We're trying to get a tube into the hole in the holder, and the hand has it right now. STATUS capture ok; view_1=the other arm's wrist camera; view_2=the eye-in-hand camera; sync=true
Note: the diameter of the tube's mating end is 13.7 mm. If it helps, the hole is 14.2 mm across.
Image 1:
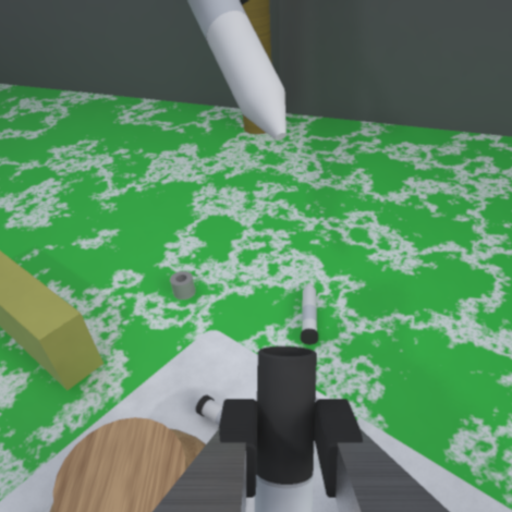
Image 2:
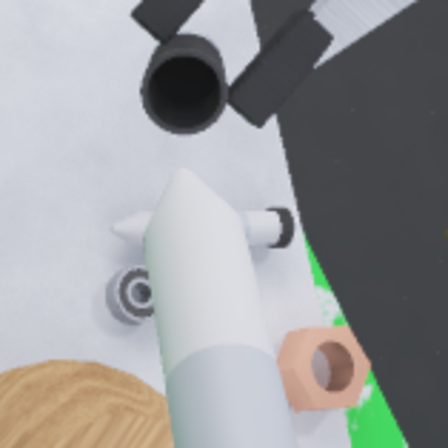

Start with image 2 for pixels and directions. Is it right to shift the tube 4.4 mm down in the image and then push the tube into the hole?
Not yet. That move goes the wrong way. Swing the tube's back end 8° left and 28° up in the image, pivoting on its tip. Shift the tube 4.4 mm up in the image. Then guide it straight in.
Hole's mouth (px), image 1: (287, 351)
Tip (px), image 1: (280, 136)
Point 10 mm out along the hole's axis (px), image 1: (288, 316)
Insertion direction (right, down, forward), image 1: [-0.02, 1.00, 0.07]
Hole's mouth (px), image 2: (184, 92)
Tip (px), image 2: (181, 177)
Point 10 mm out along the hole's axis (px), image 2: (183, 99)
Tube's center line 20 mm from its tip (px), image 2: (201, 276)
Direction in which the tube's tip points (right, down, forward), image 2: [-0.13, -0.63, 0.77]
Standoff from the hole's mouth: 60.6 mm
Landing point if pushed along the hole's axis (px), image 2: (186, 115)
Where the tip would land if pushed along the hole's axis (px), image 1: (275, 348)
